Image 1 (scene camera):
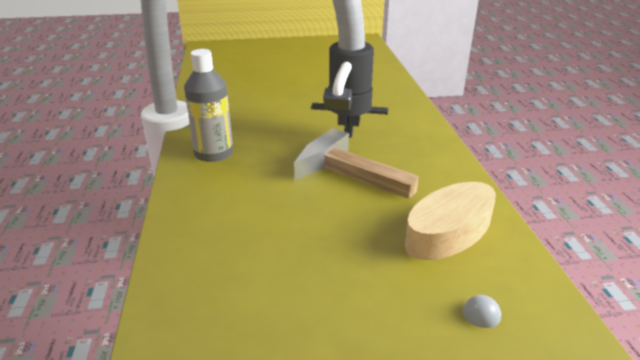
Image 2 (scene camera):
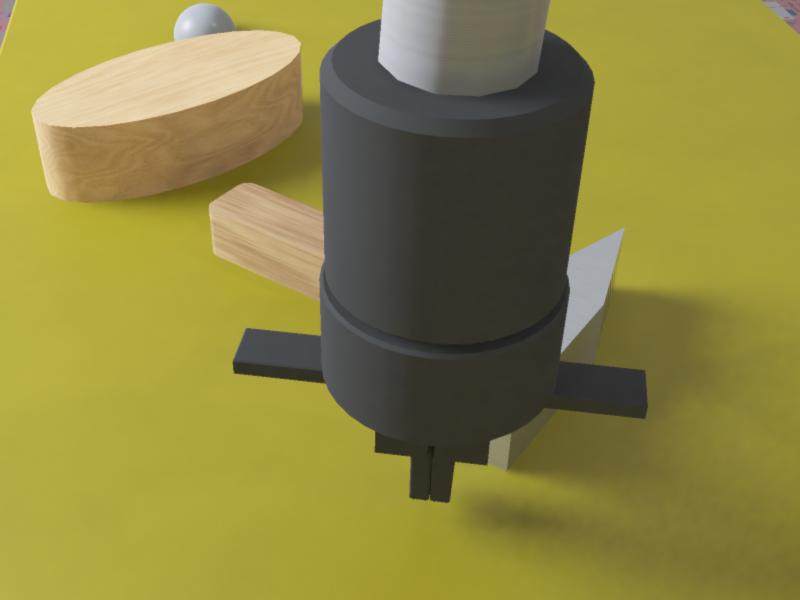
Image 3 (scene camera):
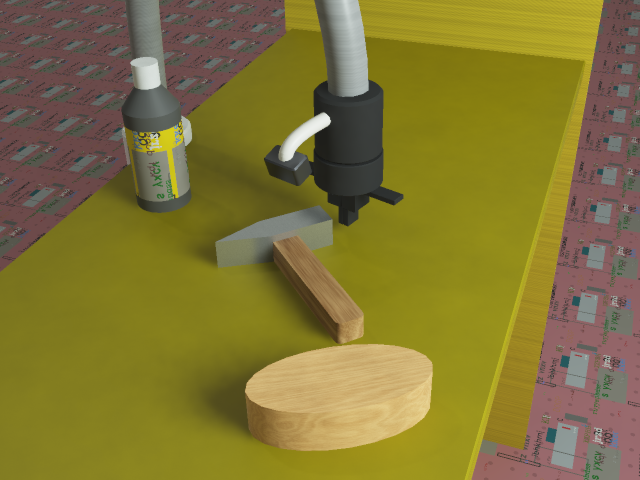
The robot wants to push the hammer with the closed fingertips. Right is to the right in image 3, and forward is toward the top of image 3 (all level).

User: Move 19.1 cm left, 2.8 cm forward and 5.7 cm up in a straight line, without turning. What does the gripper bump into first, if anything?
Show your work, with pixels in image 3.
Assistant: Path of the gripper's tip: (348, 221) to (169, 165)
Height above the table: 1.0 cm to 6.8 cm
After 1.5 cm, a finger hits the hammer at (319, 205).
Answer: The hammer
